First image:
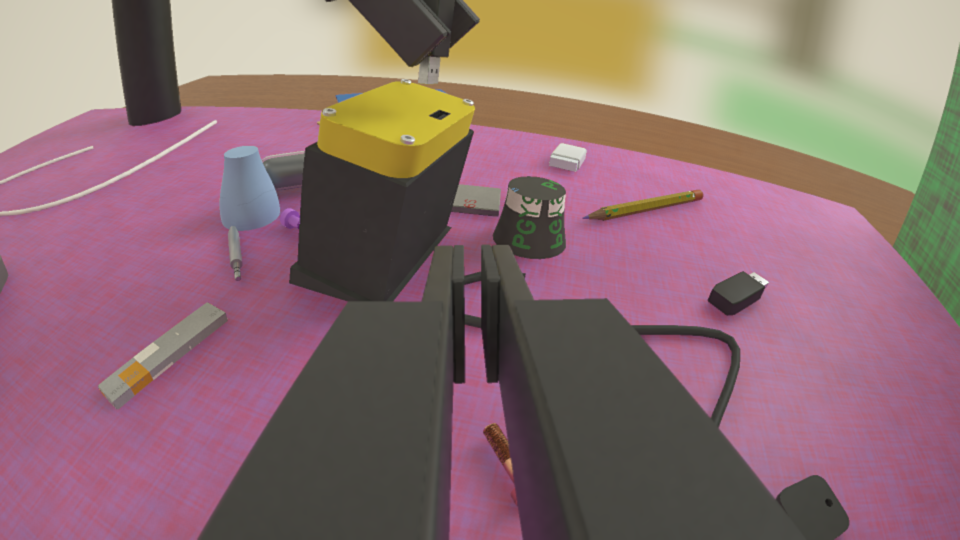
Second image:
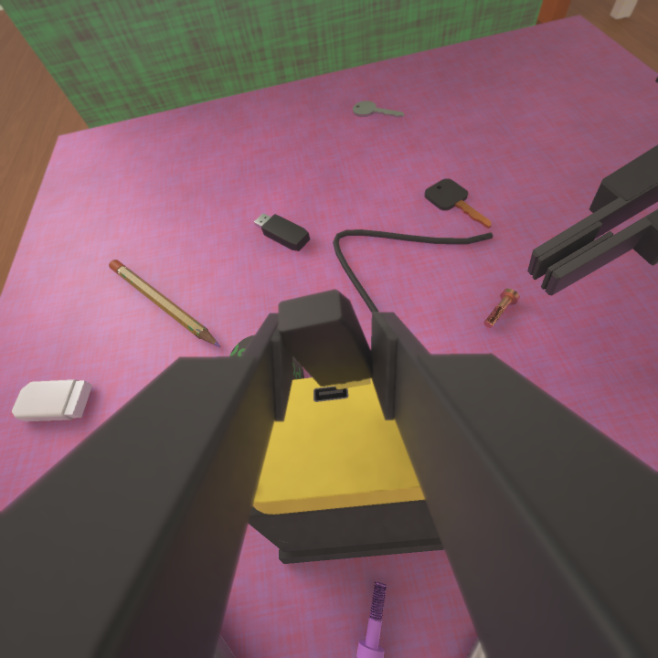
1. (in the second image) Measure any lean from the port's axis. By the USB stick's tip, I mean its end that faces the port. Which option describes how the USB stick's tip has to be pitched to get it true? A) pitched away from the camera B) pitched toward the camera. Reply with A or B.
B

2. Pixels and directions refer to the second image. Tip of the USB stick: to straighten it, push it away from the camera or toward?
Toward

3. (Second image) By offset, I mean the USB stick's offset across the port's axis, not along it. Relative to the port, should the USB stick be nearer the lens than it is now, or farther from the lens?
Farther

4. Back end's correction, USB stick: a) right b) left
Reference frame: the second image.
a

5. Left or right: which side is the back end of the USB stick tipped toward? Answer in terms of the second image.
Left

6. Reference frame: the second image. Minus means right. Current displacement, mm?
-9 mm

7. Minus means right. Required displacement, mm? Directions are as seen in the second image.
9 mm
